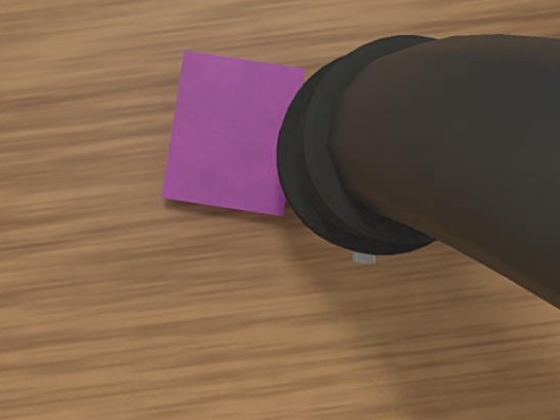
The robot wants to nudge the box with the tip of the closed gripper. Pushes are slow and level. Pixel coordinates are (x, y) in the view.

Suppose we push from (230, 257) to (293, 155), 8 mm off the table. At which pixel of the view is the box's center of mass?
(233, 135)

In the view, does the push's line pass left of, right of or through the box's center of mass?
Right of it

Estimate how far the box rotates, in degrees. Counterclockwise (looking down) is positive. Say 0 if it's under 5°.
40
